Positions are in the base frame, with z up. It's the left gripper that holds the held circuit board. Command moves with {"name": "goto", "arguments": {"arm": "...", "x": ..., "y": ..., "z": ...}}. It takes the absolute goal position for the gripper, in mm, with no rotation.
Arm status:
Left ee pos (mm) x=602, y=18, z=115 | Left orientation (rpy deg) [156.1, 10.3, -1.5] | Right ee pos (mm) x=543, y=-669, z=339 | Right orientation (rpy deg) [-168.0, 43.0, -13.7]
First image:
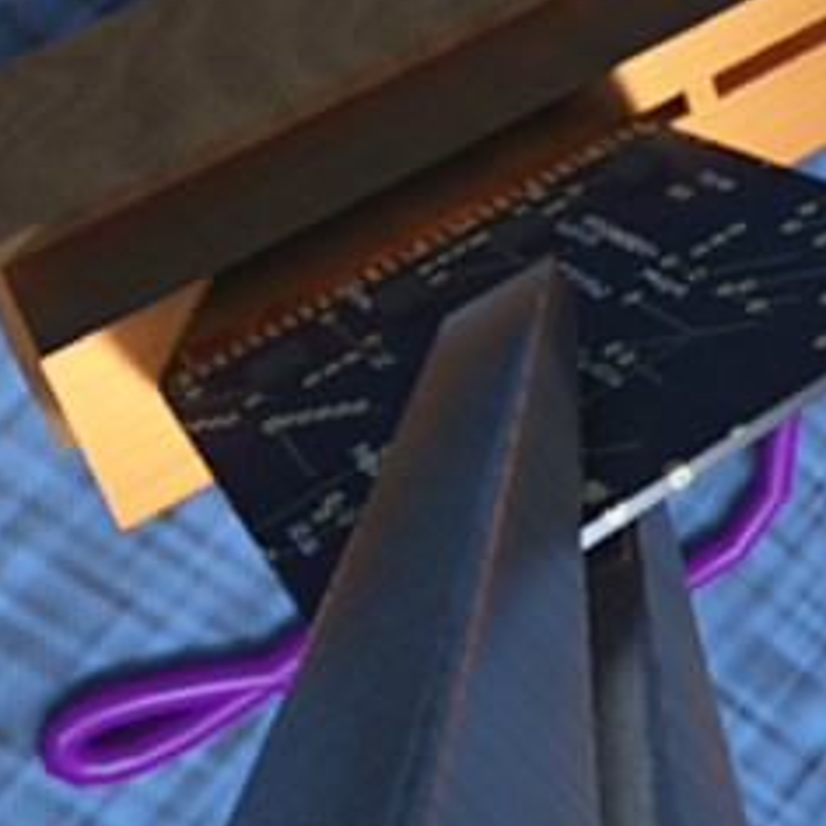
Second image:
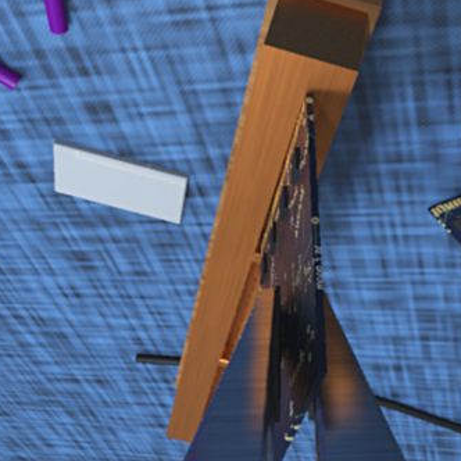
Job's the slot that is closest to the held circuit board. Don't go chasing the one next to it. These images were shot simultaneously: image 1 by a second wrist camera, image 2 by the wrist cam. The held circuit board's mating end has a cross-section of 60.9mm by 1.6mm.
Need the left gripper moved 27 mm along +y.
{"name": "goto", "arguments": {"arm": "left", "x": 602, "y": 45, "z": 115}}
